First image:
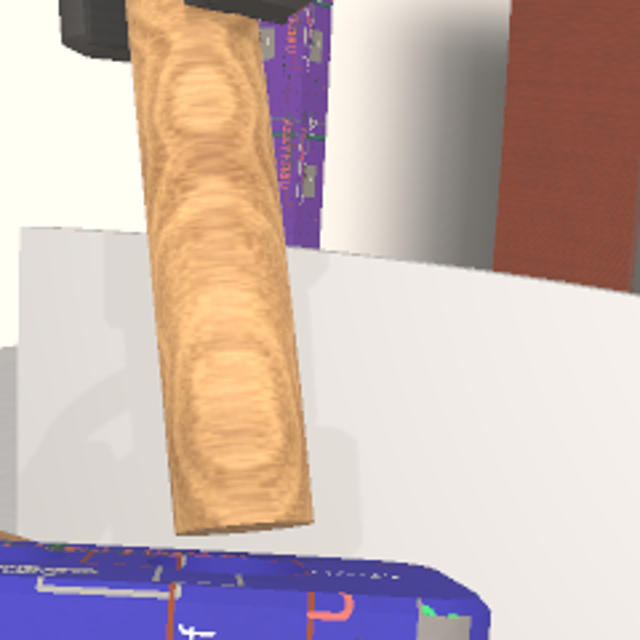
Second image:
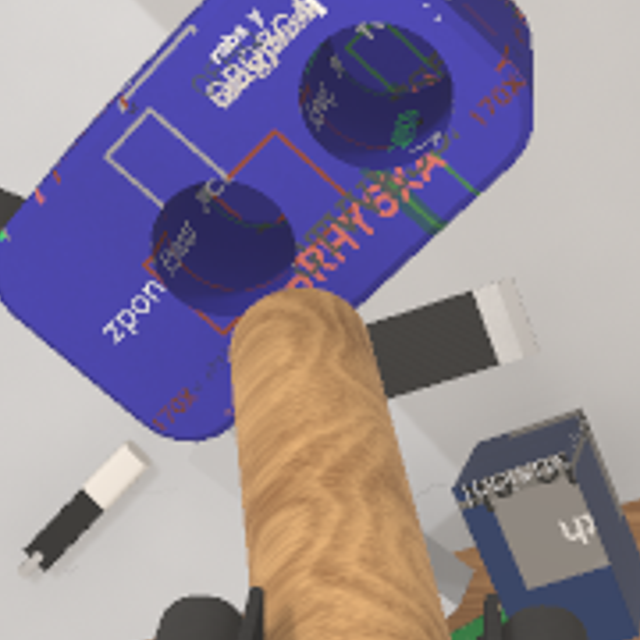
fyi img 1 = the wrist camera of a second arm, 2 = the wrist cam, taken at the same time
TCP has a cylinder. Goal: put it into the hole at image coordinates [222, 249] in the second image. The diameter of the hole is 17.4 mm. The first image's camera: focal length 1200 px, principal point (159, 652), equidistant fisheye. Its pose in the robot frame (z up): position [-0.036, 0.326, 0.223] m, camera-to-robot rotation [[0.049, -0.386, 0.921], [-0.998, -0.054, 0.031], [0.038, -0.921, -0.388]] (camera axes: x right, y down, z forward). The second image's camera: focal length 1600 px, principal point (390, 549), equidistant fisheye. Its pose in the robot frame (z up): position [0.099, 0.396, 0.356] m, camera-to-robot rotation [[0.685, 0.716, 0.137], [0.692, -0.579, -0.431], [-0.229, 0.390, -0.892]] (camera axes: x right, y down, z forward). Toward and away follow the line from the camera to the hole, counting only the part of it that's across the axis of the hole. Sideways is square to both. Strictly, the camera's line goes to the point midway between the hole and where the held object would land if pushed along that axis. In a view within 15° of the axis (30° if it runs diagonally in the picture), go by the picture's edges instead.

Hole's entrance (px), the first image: (227, 564)
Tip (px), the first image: (244, 528)
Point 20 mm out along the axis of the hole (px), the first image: (237, 377)
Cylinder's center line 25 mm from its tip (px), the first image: (225, 324)
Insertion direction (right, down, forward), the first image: [-0.05, 0.98, 0.18]
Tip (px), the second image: (300, 352)
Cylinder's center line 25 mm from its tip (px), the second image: (318, 453)
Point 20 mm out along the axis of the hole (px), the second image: (191, 319)
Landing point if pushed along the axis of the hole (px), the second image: (303, 342)
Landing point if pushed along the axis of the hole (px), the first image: (243, 552)
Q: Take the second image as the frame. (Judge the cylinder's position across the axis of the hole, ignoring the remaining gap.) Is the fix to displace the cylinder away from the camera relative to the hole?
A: No
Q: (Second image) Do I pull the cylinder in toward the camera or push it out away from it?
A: Pull it in toward the camera, 7.8 mm.
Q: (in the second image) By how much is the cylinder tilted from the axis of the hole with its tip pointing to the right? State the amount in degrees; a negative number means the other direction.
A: -10.6
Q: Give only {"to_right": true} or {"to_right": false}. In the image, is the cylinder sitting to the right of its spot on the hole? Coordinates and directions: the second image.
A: {"to_right": true}
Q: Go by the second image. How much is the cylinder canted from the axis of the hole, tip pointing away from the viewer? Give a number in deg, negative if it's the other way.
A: +4.3
